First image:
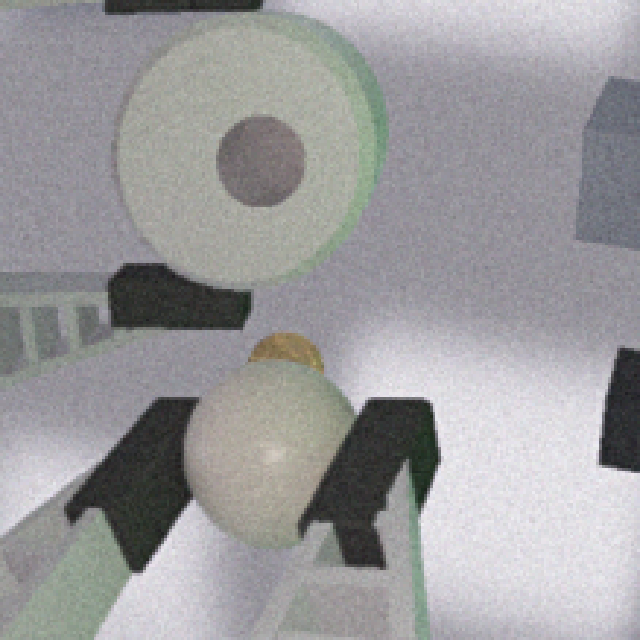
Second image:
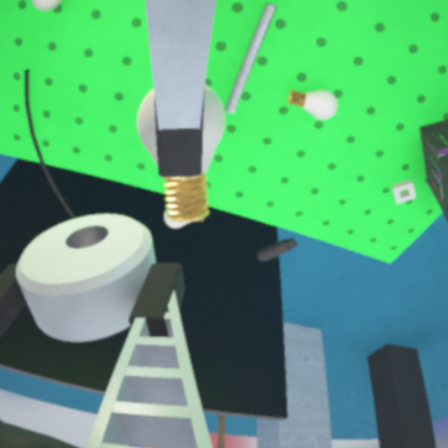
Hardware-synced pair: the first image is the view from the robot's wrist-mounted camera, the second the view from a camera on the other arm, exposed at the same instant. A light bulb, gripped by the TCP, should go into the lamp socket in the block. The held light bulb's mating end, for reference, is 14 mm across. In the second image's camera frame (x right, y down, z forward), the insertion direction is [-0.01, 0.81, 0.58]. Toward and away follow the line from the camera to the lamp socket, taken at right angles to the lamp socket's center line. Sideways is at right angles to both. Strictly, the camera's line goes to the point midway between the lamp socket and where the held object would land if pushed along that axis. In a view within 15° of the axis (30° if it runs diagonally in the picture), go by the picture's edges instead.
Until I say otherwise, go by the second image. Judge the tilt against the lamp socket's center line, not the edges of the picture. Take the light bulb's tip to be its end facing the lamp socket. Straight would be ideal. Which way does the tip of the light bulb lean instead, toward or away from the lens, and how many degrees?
Toward the lens, 8°
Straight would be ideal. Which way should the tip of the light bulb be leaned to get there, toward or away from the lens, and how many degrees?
Away from the lens, 8°
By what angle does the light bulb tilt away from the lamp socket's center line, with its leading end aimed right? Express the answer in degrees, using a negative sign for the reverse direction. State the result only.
-1
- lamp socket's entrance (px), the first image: (260, 162)
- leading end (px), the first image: (286, 367)
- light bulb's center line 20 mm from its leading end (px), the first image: (278, 421)
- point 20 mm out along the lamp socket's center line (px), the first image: (225, 190)
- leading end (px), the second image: (188, 215)
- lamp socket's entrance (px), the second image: (86, 236)
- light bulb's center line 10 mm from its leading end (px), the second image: (185, 185)
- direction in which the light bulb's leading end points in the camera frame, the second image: [0.02, 0.89, 0.46]
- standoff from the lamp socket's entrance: 4.0 mm
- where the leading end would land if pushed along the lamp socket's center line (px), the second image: (189, 226)
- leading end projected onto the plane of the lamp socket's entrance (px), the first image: (290, 357)
